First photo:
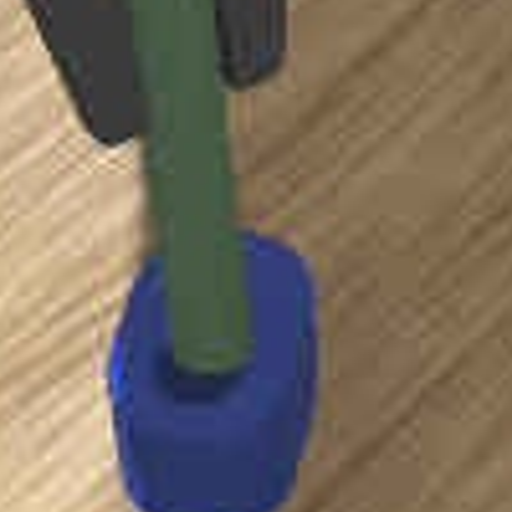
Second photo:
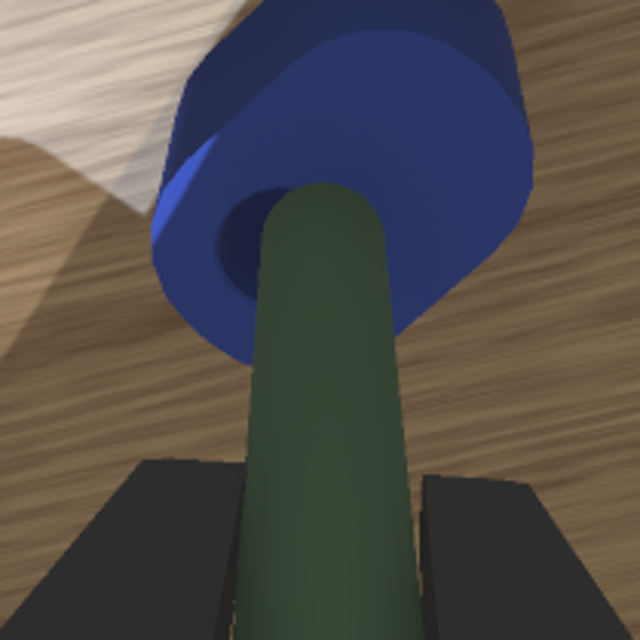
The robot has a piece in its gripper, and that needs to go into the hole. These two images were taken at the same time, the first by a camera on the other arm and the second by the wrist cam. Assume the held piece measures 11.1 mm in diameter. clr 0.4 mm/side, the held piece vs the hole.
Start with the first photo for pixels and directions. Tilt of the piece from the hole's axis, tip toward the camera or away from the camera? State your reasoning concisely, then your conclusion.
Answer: If it were straight, the piece would be seen about 37° from end-on
It's seen about 44° from end-on
Its tail end leans 44 - 37 = 7° away from the camera, so its tip points toward the camera
Final answer: toward
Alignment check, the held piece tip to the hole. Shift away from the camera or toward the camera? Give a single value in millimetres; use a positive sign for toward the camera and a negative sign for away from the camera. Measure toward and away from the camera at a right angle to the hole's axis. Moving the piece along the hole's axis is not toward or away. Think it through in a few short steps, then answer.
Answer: The first photo: tip at [212, 345], hole at [195, 368]
The second photo: tip at [323, 241], hole at [283, 250]
Let g be the gap along the axis, d the offset away from the first photo's camera, and s the offset to the right in the first photo
s ≈ 2.6 mm
In the first photo it looks 2.9 mm out along the axis: 0.59 g + 0.8 d - 0.01 s = 2.9
In the second photo it looks -1.1 mm out along the axis: 0.49 g - 0.81 d + 0.33 s = -1.1
Solving: g = 0.9 mm, d = 3.0 mm
Final answer: 3.0
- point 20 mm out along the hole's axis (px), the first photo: [187, 276]
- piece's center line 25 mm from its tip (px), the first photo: [194, 211]
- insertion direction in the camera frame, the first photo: [0.03, 0.57, 0.82]
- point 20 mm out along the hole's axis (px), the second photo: [273, 376]
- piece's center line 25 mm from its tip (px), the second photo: [324, 365]
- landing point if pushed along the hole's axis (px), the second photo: [323, 236]
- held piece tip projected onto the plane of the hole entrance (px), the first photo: [212, 349]
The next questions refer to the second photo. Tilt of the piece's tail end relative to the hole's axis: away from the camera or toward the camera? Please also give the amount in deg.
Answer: toward, 8°
